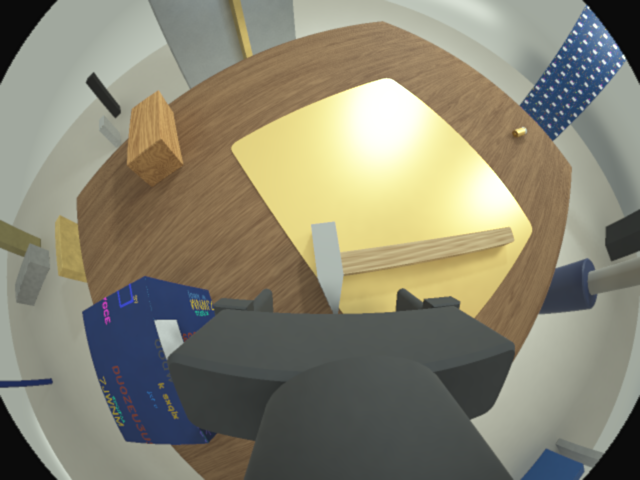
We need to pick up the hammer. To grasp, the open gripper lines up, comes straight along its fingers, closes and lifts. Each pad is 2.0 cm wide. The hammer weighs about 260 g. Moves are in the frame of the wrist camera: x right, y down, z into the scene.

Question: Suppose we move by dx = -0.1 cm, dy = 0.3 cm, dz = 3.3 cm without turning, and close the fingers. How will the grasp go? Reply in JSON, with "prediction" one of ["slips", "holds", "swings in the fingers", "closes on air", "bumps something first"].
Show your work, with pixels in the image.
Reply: Open fingertips: (280, 295) and (382, 294)
Their height above the table: 0.9 cm
Way in: clear.
The fingers overlap it by 1.7 cm from their tips.
Width at the pads: 1.4 cm
Once gripped, the pads press on it about 15° from head-on.
Weight: about 260 g
Center of mass: (347, 260)
The pads can hold that.
Answer: {"prediction": "holds"}
